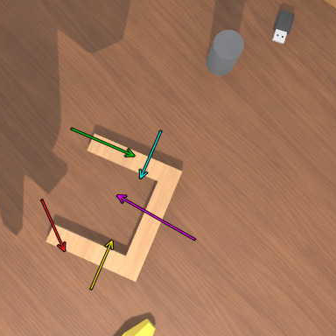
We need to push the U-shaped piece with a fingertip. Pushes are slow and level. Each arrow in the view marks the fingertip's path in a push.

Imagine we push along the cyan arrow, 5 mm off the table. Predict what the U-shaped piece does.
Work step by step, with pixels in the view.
The push goes from [160, 131] to [140, 177].
In the view, it goes mostly down.
The center of mass is at [125, 210].
The push's line passes through the center of mass.
Pushing down, through the center of mass, slides it with almost no turn.
Answer: It slides along with almost no turn.
